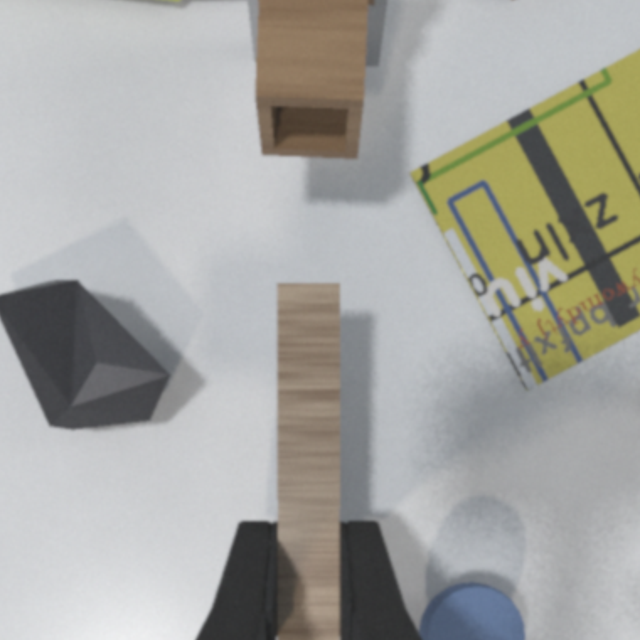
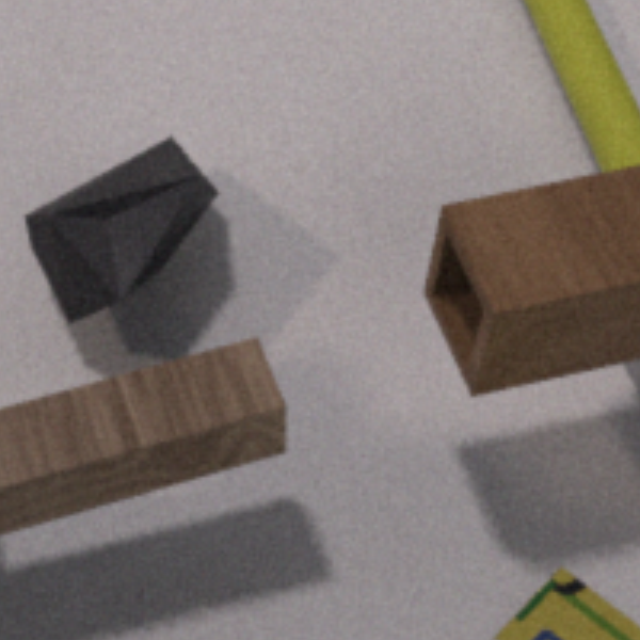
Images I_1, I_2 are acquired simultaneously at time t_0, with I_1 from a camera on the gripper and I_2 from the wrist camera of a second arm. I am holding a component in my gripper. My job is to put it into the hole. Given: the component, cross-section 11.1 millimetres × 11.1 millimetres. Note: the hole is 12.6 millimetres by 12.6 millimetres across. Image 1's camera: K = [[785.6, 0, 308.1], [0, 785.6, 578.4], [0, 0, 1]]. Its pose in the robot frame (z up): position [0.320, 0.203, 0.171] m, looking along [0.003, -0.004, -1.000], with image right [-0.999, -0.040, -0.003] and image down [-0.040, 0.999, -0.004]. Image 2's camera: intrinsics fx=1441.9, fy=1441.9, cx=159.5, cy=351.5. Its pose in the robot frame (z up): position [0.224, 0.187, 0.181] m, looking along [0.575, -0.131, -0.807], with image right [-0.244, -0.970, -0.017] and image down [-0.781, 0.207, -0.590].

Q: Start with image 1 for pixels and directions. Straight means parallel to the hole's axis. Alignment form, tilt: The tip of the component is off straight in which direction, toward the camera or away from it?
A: The tip is off straight by 3° toward the camera.
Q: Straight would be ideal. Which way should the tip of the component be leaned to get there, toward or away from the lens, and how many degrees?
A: Away from the lens, 3°
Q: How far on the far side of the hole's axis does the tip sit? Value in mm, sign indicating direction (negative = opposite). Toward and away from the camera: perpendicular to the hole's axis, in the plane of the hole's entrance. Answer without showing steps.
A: 10.5
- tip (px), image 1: (308, 292)
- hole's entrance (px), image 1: (309, 129)
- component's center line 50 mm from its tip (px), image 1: (308, 565)
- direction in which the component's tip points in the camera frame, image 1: [0.00, -1.00, -0.05]
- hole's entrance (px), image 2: (456, 302)
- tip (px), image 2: (271, 395)
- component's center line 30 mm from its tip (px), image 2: (45, 459)
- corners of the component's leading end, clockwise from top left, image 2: (257, 336), (286, 406), (285, 452), (258, 385)
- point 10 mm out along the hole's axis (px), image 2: (380, 318)
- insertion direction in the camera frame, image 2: [0.97, -0.21, 0.13]
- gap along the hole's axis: 23.8 mm
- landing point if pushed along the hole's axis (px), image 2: (446, 356)
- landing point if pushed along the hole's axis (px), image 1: (313, 162)
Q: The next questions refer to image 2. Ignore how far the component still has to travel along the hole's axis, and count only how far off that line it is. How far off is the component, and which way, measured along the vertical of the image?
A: 6.5 mm toward the bottom
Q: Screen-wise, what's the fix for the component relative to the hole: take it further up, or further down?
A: Take it further up on the screen.
